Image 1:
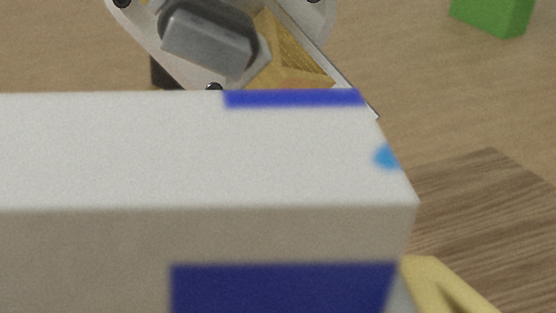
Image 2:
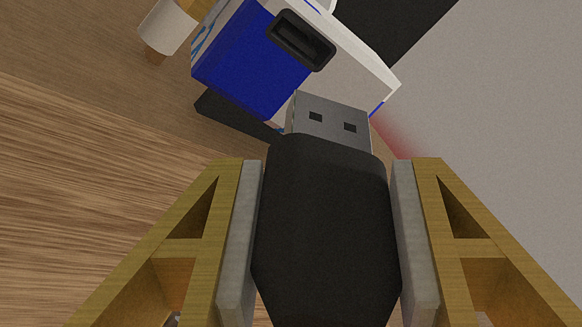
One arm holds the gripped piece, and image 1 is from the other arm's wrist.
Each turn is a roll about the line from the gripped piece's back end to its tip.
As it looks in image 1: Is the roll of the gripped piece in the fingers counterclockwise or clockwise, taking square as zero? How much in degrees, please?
Counterclockwise, 21°

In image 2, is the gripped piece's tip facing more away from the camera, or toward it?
Away
